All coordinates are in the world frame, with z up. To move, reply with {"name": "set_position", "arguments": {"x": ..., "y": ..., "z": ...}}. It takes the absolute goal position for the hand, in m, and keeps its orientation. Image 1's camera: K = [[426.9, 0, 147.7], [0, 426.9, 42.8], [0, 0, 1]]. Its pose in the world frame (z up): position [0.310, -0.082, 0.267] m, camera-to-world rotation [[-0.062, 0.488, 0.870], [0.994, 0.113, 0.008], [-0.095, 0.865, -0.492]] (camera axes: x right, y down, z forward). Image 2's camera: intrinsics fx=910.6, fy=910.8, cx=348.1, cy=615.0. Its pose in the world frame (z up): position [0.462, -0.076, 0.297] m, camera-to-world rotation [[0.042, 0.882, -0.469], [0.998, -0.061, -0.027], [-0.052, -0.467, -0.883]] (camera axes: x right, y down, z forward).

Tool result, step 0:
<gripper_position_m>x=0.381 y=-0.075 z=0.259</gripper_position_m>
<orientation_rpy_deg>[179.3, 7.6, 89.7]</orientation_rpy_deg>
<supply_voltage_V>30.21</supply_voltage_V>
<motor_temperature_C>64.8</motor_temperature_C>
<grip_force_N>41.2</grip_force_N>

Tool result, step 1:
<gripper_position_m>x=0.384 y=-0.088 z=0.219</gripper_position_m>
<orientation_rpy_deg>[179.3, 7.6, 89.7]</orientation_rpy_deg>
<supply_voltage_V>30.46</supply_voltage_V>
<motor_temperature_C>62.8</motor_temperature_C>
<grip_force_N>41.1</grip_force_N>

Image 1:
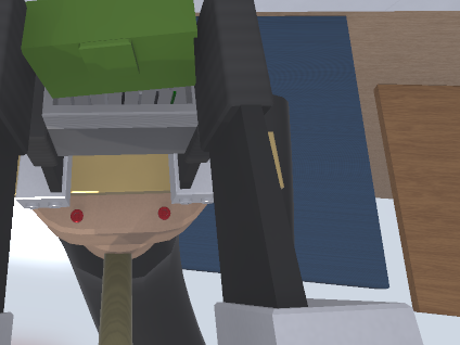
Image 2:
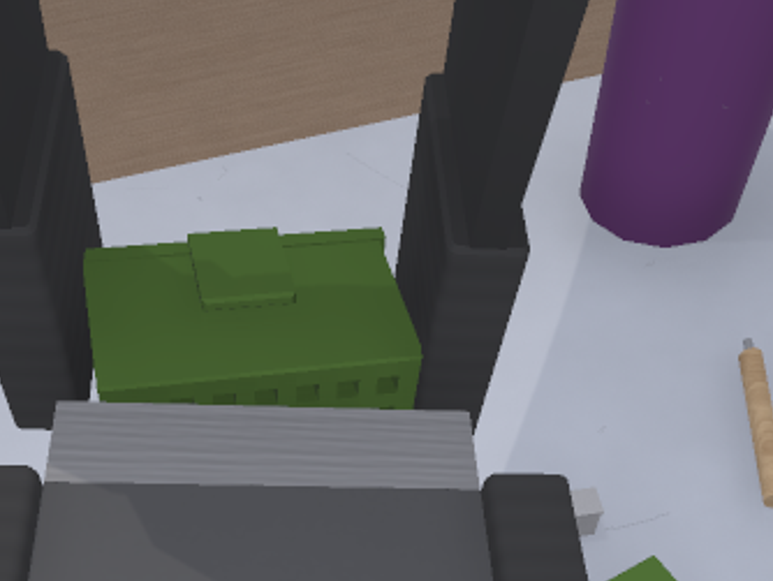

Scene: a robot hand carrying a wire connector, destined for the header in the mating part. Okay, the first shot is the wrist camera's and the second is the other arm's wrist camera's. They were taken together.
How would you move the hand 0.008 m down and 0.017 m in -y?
{"name": "set_position", "arguments": {"x": 0.384, "y": -0.105, "z": 0.211}}

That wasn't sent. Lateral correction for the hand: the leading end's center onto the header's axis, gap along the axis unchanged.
{"name": "set_position", "arguments": {"x": 0.384, "y": -0.088, "z": 0.219}}
